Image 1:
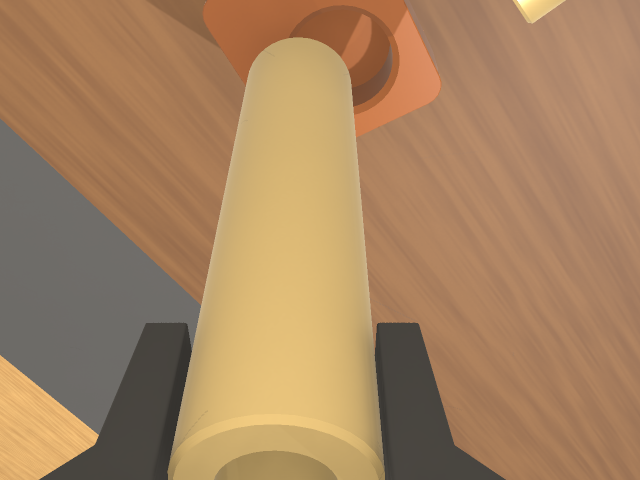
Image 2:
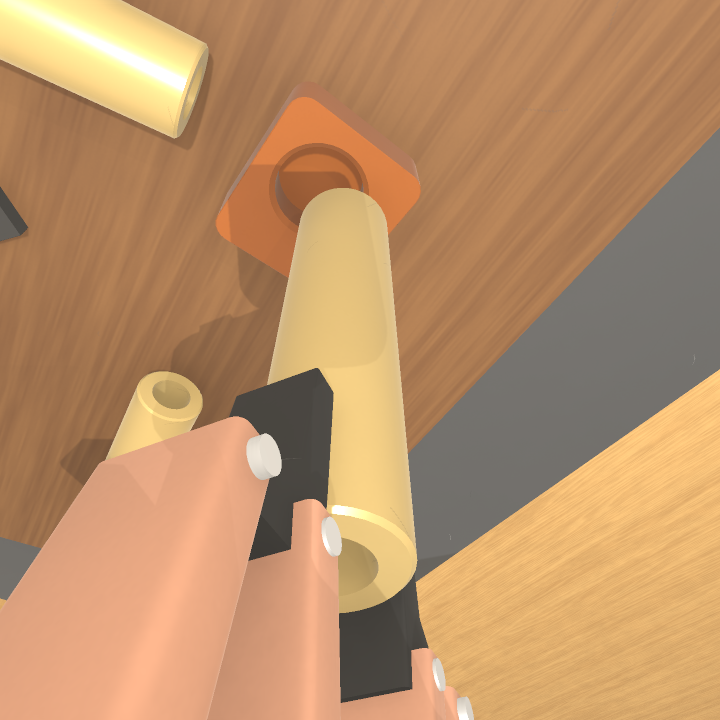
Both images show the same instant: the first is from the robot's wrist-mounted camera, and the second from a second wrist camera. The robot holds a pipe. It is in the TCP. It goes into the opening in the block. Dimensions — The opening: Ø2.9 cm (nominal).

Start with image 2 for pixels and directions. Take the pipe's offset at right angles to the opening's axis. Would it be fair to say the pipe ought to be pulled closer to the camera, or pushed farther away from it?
pulled

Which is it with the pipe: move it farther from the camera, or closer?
Move it closer to the camera, 8.1 mm.

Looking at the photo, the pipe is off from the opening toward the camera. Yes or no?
No

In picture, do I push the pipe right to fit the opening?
No

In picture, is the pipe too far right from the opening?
Yes
